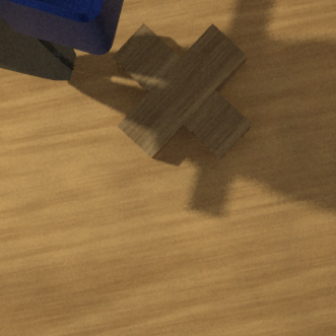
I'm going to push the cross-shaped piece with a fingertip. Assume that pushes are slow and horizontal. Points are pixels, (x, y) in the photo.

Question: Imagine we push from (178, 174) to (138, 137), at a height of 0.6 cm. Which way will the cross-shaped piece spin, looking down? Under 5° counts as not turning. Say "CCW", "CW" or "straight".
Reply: CW
